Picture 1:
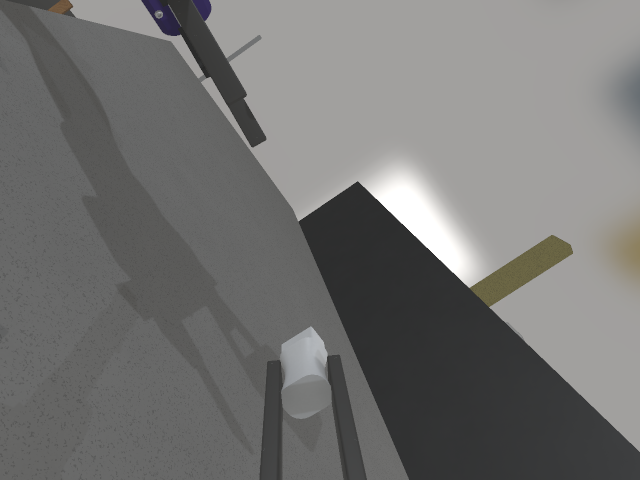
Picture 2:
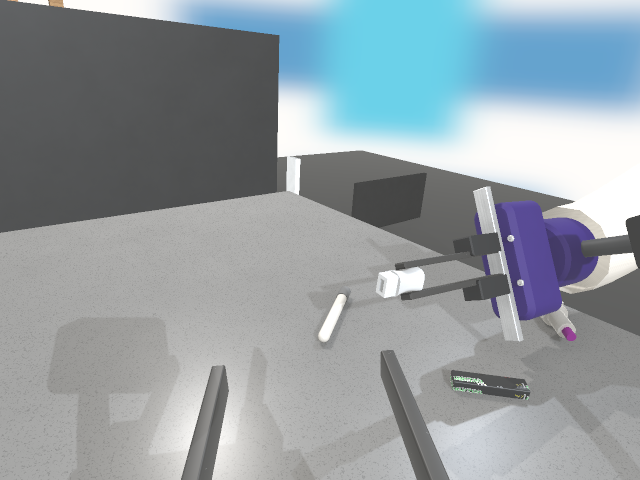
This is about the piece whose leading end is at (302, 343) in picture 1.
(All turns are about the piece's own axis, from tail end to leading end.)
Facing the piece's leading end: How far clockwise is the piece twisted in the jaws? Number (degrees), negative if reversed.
+30
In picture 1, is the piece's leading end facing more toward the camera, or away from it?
Away
